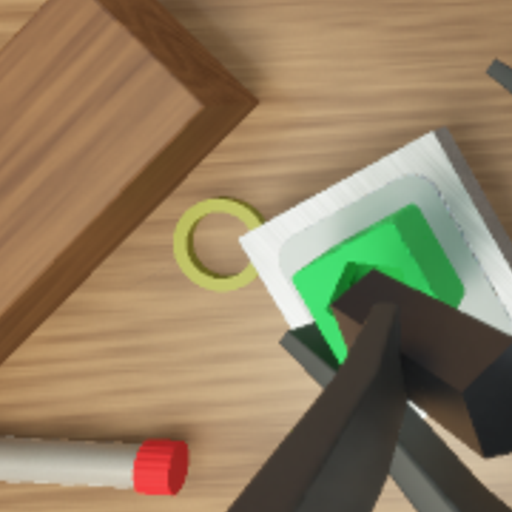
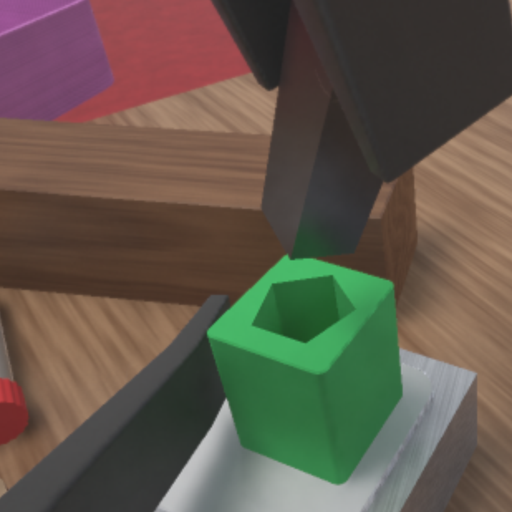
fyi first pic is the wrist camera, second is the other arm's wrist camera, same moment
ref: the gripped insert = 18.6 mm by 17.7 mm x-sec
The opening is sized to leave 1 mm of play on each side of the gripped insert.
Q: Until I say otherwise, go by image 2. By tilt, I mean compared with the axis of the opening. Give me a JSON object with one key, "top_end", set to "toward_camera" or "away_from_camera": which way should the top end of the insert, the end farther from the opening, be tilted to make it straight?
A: {"top_end": "away_from_camera"}

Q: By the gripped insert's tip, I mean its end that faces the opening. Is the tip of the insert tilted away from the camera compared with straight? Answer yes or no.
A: yes

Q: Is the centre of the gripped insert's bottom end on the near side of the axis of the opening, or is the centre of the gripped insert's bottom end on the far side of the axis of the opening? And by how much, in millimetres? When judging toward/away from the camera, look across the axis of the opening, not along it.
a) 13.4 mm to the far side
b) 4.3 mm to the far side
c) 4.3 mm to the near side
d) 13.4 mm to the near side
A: c

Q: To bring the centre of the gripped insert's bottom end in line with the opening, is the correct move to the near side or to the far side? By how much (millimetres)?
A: Far side, 4.3 mm

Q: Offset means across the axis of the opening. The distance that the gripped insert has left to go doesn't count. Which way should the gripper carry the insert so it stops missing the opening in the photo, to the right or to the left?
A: It should carry it to the left.

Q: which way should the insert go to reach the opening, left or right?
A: left

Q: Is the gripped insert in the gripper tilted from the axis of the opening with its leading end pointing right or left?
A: Left

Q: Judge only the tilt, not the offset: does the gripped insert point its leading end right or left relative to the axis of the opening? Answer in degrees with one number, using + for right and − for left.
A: -11.2

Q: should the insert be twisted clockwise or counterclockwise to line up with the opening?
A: counterclockwise
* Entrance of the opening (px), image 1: (370, 301)
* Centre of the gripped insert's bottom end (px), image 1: (374, 313)
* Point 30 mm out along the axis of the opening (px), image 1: (340, 335)
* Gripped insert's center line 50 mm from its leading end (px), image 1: (474, 374)
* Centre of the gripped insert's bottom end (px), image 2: (315, 218)
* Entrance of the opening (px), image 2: (303, 306)
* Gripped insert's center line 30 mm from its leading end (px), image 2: (342, 121)
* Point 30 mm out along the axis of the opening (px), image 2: (280, 183)
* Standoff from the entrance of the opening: 24.2 mm
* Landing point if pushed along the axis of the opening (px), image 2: (330, 315)
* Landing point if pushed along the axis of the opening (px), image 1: (395, 288)
